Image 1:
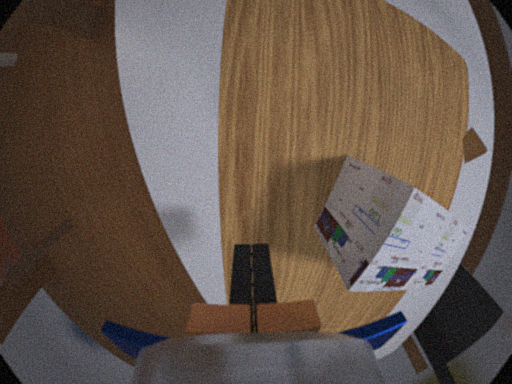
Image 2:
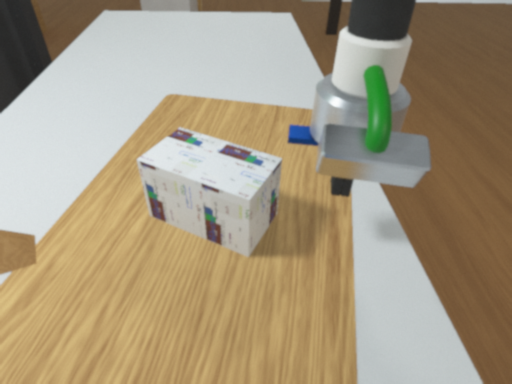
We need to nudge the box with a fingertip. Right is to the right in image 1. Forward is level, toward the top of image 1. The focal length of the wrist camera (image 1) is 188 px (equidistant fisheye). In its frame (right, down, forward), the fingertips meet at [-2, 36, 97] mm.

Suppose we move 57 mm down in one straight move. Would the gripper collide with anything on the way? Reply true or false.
false

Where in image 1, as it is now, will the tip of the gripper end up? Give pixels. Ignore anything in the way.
[250, 210]
